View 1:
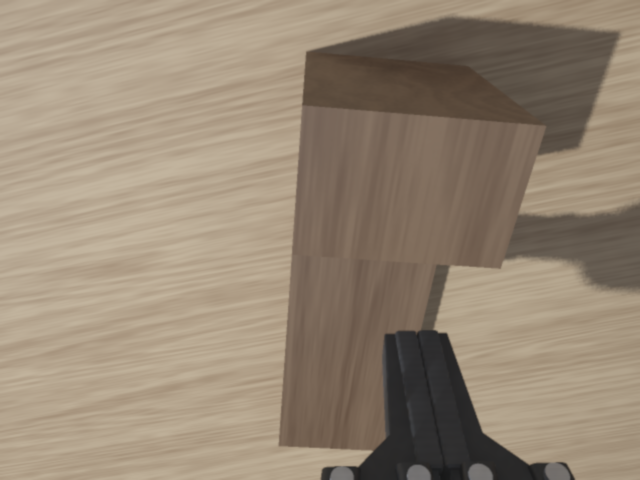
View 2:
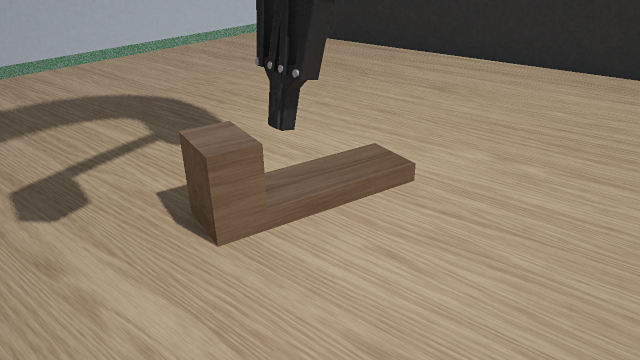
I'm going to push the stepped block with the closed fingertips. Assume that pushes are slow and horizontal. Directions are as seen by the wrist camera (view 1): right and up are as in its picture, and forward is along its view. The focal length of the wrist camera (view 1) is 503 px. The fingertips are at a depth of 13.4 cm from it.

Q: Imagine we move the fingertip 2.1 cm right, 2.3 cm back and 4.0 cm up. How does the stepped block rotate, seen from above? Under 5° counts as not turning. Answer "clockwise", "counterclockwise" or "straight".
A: counterclockwise

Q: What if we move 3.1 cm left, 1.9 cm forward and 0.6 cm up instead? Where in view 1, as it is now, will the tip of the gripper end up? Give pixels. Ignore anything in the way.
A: (298, 313)

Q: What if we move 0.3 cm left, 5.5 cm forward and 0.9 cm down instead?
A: (378, 338)

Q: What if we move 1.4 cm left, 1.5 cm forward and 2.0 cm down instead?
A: (357, 402)

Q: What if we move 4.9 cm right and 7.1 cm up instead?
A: (597, 76)

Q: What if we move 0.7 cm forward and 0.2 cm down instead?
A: (409, 345)
